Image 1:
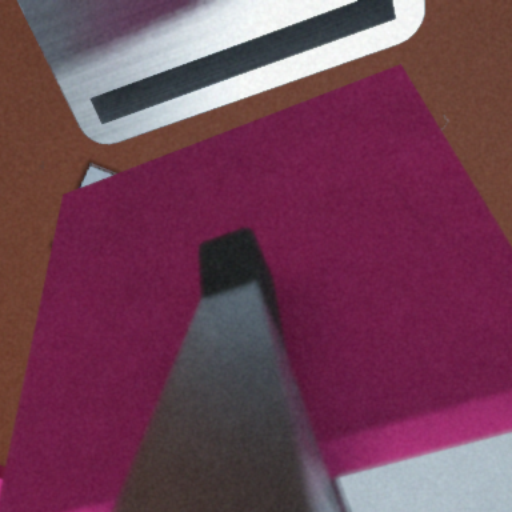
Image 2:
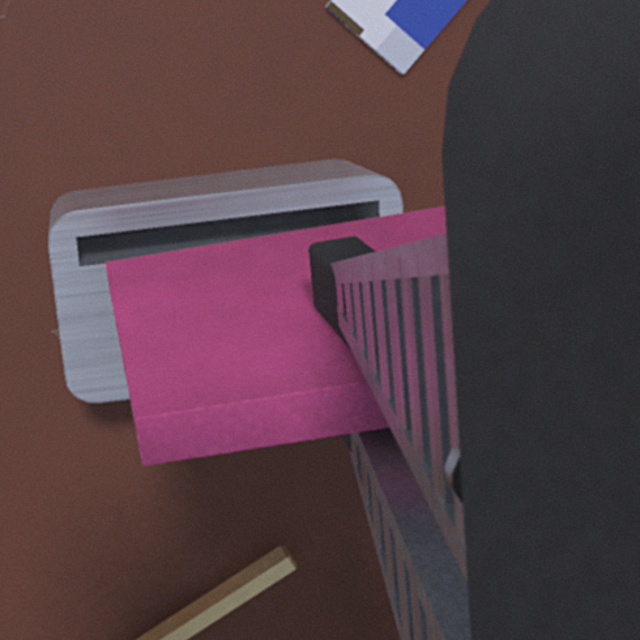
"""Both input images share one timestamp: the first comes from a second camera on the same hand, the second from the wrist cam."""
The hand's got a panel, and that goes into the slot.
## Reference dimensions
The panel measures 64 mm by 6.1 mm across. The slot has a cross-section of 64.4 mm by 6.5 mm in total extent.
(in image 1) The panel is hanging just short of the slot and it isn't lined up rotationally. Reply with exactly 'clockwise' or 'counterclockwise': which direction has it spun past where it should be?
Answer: counterclockwise
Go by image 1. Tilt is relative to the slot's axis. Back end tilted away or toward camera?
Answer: toward
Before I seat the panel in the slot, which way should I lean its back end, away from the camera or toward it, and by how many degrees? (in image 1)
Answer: Away from the camera, by 2 degrees.
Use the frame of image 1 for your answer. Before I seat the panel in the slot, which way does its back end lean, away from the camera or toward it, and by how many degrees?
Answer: Toward the camera, by 2 degrees.
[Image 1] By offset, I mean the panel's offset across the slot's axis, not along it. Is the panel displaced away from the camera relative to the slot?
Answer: Yes
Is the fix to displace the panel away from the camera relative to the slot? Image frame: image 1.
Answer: No
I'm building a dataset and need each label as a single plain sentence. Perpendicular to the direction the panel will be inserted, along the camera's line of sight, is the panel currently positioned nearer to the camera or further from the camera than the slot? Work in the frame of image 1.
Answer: It is positioned further from the camera.
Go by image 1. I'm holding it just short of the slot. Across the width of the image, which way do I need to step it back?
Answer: To the right.
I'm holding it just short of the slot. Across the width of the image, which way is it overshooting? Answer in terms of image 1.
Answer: To the left.
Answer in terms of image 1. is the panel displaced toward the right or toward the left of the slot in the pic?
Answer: toward the left
